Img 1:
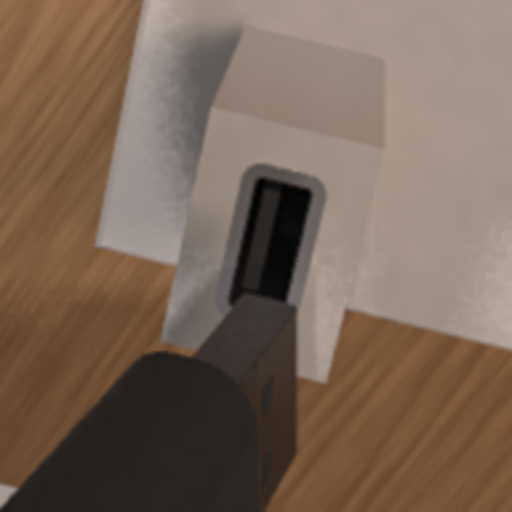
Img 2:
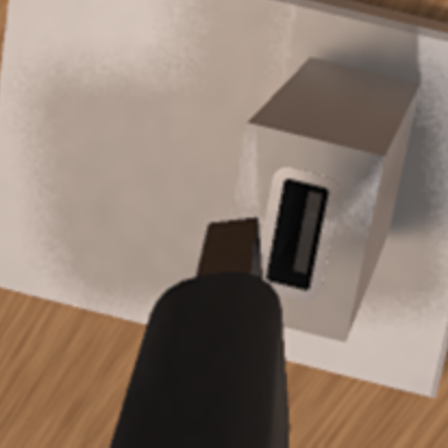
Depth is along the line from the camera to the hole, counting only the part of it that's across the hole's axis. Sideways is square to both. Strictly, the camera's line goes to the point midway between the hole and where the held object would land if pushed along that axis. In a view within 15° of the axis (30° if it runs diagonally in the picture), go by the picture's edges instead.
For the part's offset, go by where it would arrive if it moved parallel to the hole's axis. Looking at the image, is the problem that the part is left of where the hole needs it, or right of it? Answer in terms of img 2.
It's left of it.
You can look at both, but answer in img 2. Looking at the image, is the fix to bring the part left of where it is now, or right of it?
The fix is to bring it right.
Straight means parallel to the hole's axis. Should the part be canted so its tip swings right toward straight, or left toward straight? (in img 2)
Right
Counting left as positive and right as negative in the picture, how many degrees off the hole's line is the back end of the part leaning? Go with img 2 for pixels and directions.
-16.0°
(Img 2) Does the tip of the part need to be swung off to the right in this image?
Yes.
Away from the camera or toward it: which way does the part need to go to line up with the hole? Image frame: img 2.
away
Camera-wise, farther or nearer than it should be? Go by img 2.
Nearer
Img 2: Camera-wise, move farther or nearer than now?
Farther
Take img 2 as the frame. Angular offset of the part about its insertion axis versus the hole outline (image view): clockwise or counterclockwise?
counterclockwise
